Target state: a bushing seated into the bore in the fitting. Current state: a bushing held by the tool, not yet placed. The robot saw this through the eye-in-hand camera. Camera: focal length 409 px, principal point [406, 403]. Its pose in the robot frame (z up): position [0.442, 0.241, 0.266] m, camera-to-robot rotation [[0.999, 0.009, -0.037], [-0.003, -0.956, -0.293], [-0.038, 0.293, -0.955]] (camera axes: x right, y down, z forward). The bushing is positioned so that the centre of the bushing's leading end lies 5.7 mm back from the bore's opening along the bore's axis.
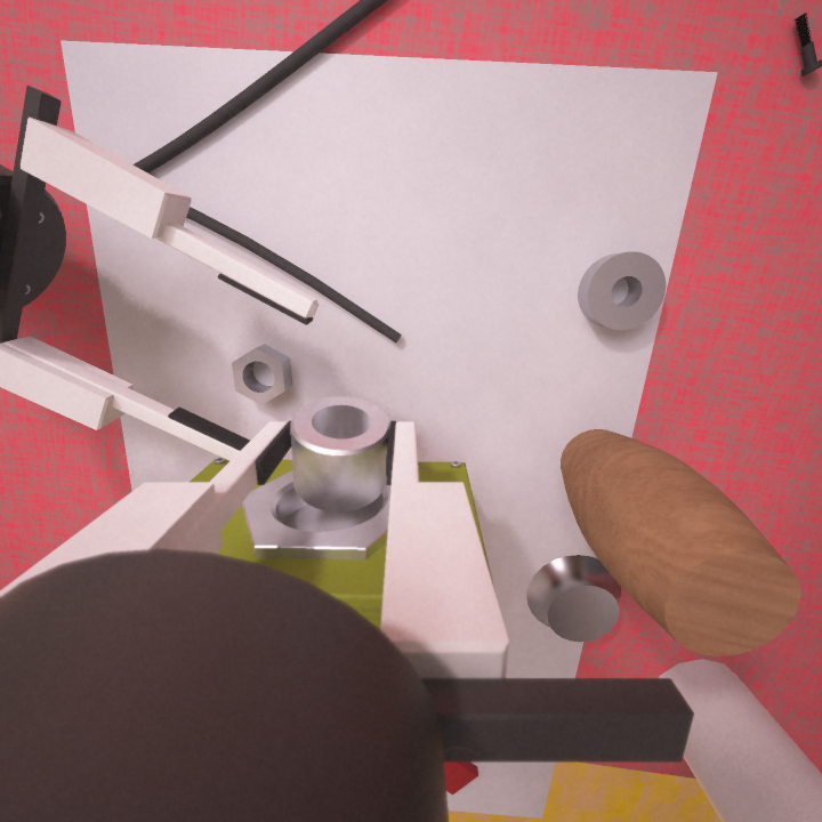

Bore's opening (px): [330, 497]
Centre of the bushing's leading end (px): [340, 477]
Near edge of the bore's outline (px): [331, 527]
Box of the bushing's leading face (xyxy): [293, 449, 385, 512]
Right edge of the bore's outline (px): [383, 492]
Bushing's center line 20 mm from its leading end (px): [341, 441]
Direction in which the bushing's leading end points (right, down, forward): [-0.10, 0.84, 0.53]
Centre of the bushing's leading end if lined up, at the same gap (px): [329, 485]
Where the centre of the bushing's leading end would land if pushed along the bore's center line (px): [340, 489]

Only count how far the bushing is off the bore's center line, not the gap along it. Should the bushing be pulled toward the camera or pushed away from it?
pulled

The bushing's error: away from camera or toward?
Away from the camera.

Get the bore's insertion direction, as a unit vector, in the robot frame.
[0.00, -1.00, 0.00]

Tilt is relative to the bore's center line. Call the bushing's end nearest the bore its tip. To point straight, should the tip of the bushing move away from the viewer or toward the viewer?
toward

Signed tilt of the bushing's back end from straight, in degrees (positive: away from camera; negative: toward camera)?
-16.0°

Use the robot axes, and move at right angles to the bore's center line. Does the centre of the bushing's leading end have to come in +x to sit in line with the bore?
No

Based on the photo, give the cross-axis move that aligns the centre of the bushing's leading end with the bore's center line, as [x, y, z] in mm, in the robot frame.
[-3.1, 0.0, 7.2]

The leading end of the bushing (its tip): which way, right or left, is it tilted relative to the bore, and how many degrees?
Left, 3.1°

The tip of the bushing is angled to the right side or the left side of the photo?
It is angled to the left side.

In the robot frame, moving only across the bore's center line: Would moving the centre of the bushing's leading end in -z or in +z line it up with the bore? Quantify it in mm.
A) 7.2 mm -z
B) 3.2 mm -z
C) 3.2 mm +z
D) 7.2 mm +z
D

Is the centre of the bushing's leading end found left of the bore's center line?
No

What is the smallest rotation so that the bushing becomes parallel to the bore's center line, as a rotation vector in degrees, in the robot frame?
[-15, 0, 7]
